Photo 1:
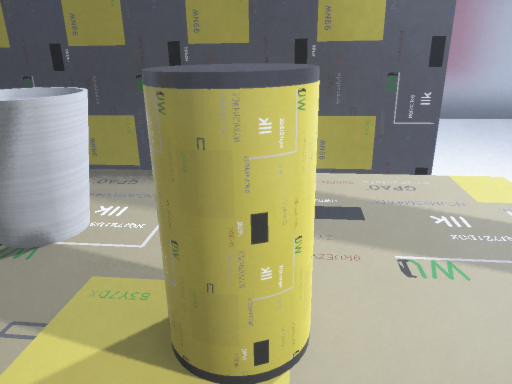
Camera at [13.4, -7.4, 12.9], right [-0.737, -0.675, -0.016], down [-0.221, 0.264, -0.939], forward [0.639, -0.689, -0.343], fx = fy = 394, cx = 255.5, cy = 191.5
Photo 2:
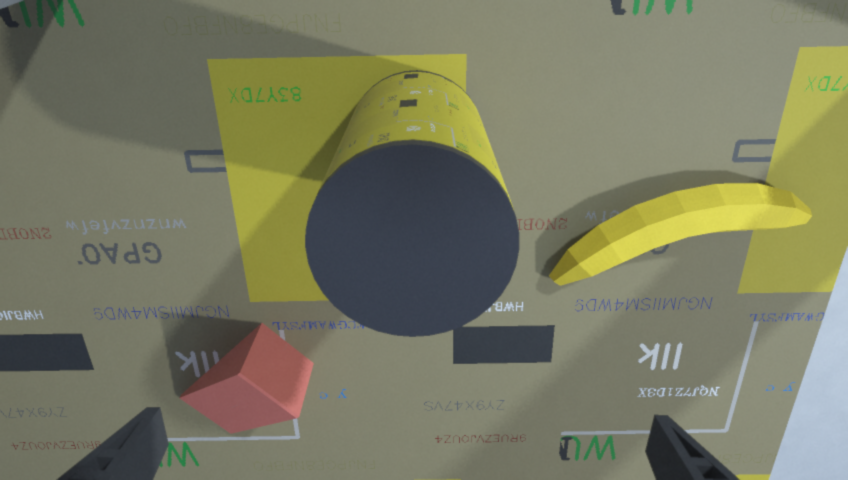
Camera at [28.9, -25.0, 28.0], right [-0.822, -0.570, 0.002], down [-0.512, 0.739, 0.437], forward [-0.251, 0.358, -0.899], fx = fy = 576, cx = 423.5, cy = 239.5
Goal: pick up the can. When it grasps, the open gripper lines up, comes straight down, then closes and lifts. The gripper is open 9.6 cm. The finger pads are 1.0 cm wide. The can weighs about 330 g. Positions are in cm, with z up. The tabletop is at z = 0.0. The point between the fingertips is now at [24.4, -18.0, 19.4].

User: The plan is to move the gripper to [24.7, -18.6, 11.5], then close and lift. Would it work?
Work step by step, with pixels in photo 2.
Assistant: Open fingertips: [266, 226] and [568, 231]
Their height above the table: 11.5 cm
Way in: clear.
The fingers overlap it by 0.7 cm from their tips.
Width at the pads: 6.5 cm
Once gripped, the pads press on it head-on.
Weight: about 330 g
Center of mass: [414, 180], 0.4 cm horizontally from the middle of where it's gripped
The pads can hold that.
Answer: Yes

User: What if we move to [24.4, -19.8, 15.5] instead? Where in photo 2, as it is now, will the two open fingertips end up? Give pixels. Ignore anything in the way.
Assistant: [259, 263] and [646, 270]

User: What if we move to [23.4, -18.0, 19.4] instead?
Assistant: [213, 448] and [686, 455]
